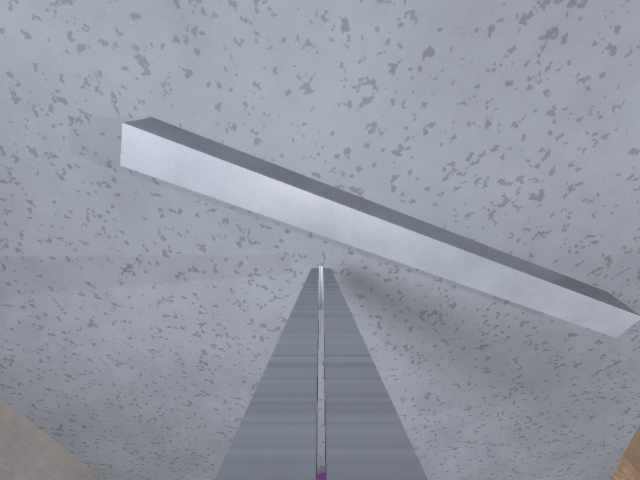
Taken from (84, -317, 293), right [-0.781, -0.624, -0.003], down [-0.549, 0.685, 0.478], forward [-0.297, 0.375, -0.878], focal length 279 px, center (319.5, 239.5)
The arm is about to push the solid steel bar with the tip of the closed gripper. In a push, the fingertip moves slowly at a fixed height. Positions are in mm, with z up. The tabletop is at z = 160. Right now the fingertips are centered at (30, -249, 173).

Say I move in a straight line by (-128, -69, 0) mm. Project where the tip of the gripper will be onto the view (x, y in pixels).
(571, 313)

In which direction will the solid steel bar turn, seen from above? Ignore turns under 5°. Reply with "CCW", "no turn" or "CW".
no turn
